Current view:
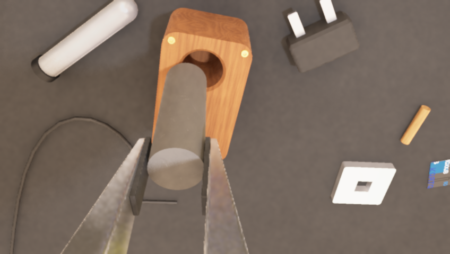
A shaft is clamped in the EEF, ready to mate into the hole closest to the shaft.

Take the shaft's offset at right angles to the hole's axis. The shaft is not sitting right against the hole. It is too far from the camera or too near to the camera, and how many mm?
Too far from the camera, by 7.5 mm.

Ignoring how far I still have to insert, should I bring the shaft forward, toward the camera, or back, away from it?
I should bring it forward.

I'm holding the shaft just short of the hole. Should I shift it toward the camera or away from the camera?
I should shift it toward the camera.

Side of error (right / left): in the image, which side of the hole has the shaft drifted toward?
Left

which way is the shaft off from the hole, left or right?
left

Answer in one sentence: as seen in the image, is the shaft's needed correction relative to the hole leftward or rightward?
Its needed correction is rightward.
